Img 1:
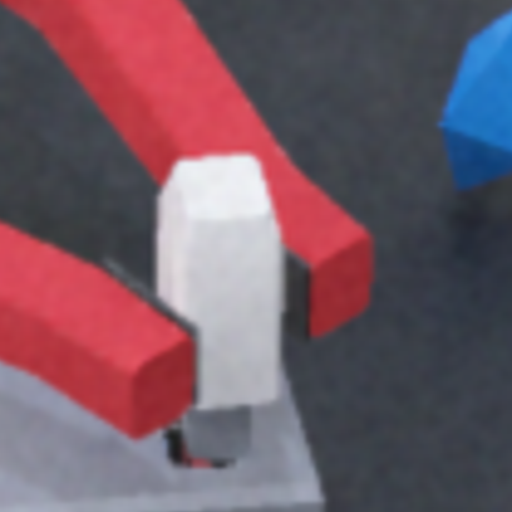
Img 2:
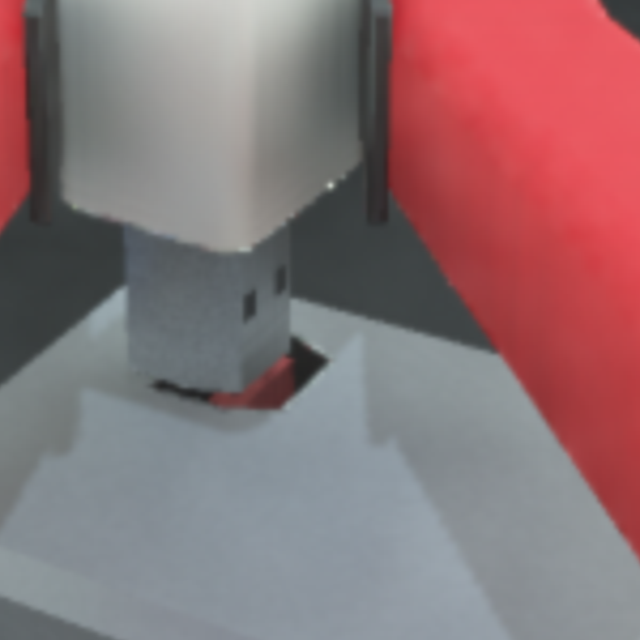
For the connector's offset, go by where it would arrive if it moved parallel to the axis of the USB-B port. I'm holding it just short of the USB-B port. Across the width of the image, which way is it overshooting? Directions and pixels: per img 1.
To the right.
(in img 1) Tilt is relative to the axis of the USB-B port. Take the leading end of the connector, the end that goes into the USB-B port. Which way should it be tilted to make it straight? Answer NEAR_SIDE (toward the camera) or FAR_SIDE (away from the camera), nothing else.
NEAR_SIDE
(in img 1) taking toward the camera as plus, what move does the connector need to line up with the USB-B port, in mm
+0.9 mm
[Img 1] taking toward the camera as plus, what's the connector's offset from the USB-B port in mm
-0.9 mm
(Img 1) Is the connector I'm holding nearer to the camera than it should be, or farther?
It's farther than it should be.
